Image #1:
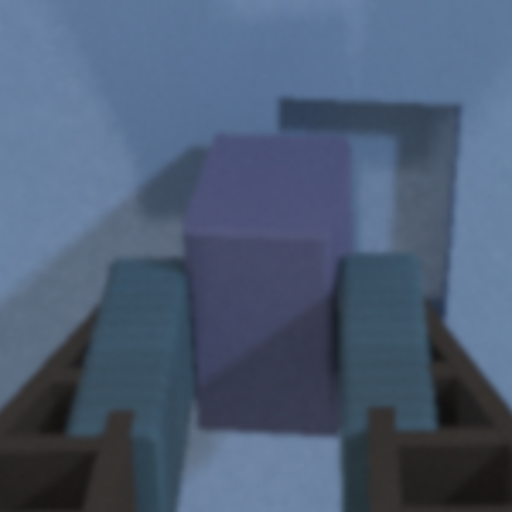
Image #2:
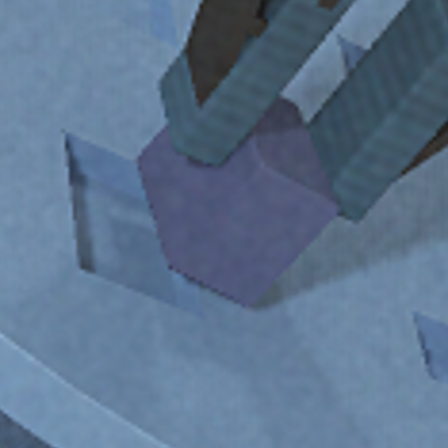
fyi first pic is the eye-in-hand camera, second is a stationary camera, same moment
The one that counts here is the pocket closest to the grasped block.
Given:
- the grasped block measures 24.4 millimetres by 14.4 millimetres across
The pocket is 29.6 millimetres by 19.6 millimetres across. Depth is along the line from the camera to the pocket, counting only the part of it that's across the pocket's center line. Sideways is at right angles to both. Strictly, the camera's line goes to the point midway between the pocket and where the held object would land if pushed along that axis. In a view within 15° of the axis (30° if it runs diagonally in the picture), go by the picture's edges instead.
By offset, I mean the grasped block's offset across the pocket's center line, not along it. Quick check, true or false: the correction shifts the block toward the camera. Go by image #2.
True

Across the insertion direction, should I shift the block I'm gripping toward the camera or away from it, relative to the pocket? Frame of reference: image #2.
I should shift it toward the camera.

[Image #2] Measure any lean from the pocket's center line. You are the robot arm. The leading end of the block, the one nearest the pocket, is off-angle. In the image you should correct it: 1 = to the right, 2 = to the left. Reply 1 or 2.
1

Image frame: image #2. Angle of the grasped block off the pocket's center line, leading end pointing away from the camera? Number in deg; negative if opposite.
-6.5

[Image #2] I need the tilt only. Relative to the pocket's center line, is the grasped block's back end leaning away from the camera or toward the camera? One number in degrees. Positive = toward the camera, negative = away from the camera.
-6.5

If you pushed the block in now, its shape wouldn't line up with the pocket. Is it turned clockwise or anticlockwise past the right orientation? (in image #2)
It's turned anticlockwise past it.

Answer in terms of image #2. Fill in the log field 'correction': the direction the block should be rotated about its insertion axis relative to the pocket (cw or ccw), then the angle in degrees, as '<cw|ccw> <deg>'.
cw 3.8

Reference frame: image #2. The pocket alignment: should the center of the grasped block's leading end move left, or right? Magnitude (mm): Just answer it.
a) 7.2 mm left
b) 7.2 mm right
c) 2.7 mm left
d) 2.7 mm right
a

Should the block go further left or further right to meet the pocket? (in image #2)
left

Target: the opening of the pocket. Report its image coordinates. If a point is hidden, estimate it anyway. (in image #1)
(363, 224)

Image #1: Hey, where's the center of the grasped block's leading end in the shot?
(287, 231)

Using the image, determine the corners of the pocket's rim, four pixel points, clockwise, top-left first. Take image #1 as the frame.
(278, 97), (462, 104), (444, 345), (270, 338)

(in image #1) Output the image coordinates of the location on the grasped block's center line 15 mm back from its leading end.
(268, 309)

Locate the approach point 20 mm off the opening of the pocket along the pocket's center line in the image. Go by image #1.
(366, 318)

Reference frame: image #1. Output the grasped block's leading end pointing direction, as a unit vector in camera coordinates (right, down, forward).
[0.13, -0.42, 0.90]

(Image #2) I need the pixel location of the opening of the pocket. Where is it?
(132, 223)

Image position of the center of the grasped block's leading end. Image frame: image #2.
(189, 234)

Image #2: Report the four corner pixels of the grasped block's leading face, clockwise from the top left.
(137, 166), (208, 202), (243, 305), (168, 269)

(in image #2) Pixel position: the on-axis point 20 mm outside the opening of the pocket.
(212, 120)

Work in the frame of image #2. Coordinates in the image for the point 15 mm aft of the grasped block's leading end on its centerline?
(257, 159)

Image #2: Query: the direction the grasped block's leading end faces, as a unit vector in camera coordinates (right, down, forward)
[-0.61, 0.66, 0.43]

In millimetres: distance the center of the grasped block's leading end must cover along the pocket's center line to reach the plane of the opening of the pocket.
1.6 mm

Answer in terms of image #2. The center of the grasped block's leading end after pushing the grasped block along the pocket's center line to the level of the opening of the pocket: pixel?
(183, 242)

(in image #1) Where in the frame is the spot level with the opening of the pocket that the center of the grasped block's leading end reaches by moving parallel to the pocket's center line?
(288, 224)
